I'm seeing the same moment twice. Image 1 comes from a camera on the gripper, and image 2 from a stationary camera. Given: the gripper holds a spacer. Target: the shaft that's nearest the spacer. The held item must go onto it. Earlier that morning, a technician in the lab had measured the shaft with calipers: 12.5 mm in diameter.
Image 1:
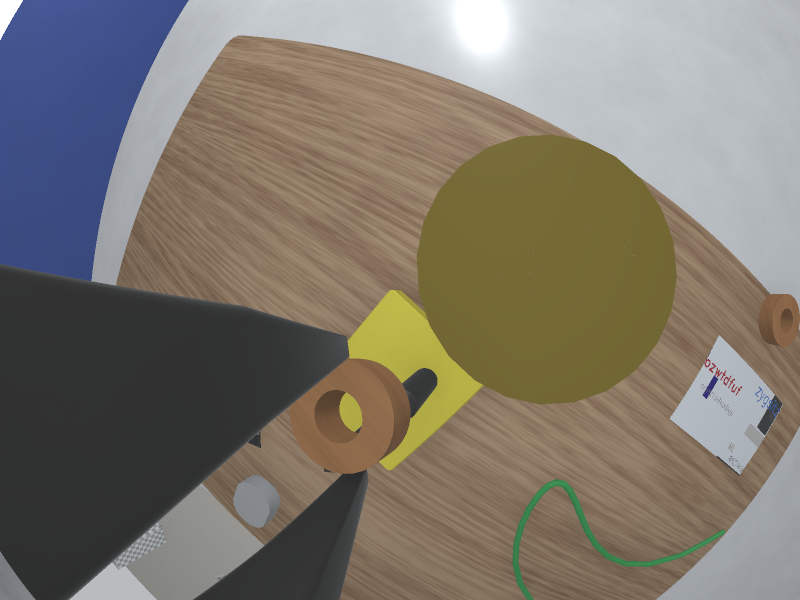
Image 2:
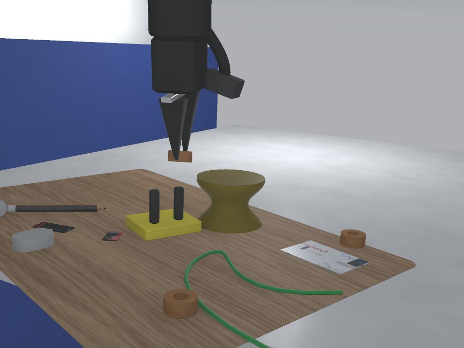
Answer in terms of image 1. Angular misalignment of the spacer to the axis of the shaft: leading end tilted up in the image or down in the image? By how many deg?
Down, 11°

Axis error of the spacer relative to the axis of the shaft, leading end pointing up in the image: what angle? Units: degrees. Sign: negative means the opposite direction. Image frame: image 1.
-11

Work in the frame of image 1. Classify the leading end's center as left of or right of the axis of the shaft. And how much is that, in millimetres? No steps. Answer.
Left, 3 mm

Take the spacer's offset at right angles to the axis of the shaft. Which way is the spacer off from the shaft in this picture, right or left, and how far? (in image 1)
Left, 3 mm

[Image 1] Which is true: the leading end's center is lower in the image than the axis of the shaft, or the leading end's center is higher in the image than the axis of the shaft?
Higher

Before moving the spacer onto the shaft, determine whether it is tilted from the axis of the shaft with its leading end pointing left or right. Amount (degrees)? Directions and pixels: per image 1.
Right, 1°
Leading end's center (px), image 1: [360, 410]
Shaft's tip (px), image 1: [400, 405]
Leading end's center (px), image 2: [179, 161]
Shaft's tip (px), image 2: [178, 187]
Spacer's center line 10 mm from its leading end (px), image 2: [180, 153]
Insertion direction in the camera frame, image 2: [-0.04, 0.97, 0.23]
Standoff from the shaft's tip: 31 mm
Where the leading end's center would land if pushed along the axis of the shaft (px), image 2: [179, 185]
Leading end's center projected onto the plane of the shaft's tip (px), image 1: [394, 384]

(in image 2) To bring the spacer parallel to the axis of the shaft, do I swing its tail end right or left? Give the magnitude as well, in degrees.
Left, 3°

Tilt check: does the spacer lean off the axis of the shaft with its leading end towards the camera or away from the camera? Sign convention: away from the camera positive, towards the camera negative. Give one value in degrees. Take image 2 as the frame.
-11

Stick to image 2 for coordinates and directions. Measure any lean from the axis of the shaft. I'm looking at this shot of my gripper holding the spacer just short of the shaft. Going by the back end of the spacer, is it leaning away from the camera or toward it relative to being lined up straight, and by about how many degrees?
Away from the camera, 11°
